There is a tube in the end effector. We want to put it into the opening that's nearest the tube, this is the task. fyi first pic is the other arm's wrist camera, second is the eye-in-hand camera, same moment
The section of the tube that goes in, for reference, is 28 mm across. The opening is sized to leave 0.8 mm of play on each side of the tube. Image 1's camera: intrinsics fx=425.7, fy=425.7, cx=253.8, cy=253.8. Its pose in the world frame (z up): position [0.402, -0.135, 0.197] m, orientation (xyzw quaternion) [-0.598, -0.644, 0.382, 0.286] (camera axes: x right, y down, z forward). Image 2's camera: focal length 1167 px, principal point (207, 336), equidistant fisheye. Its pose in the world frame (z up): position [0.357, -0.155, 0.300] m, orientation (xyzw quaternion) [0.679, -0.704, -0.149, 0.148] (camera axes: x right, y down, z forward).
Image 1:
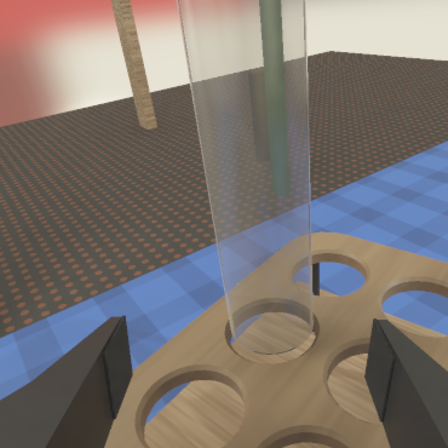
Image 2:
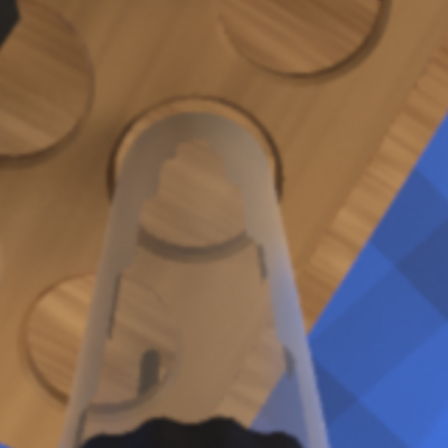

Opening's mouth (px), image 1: (271, 328)
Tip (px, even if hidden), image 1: (271, 325)
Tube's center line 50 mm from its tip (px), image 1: (259, 192)
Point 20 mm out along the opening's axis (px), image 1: (267, 280)
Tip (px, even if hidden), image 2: (195, 185)
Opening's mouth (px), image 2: (194, 180)
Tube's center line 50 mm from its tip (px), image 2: (194, 287)
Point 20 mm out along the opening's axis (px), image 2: (194, 215)
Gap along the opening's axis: 0.2 mm
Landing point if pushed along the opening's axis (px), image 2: (195, 185)
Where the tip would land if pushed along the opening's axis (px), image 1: (272, 326)
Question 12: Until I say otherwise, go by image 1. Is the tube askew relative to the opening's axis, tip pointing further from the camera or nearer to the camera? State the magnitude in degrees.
0 deg
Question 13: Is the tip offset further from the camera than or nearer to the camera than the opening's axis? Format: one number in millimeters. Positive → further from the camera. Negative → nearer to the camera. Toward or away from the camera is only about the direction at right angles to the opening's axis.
0.8
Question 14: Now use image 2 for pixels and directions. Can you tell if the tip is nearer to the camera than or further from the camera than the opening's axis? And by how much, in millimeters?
Further, 0.8 mm
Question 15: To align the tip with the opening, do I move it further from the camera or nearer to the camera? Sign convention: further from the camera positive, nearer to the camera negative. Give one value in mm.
-0.8
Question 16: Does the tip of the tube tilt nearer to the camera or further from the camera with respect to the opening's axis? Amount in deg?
0 deg
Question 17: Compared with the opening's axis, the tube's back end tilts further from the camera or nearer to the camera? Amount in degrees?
0 deg
